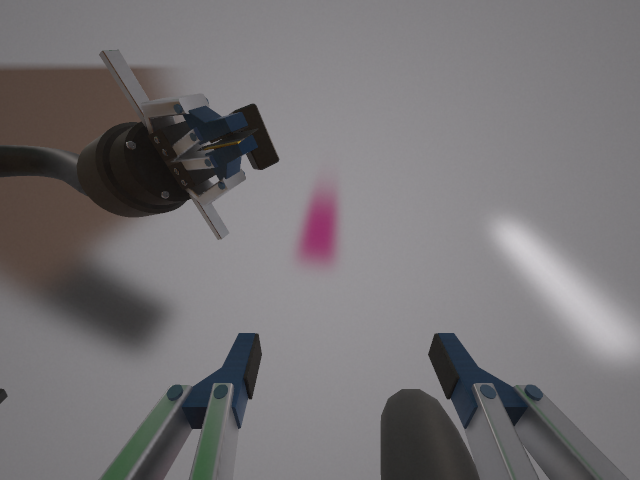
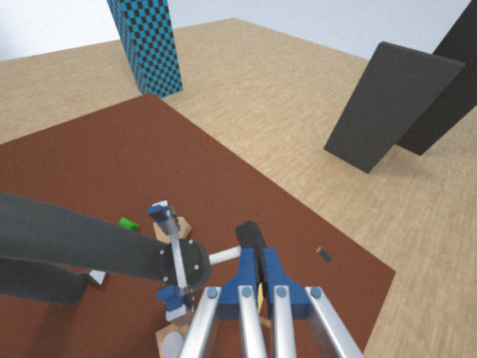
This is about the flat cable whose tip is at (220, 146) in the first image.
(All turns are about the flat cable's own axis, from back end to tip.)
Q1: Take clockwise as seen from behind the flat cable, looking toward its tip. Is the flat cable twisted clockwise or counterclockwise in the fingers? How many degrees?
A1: Counterclockwise, 9°
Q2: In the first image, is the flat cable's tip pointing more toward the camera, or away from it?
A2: Toward
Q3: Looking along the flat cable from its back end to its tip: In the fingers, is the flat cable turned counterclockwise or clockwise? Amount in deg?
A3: Counterclockwise, 9°
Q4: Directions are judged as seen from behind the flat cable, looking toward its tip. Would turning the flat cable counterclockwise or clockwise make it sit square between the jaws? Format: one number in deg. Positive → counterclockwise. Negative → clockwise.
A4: -9
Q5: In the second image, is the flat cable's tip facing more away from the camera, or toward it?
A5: Away
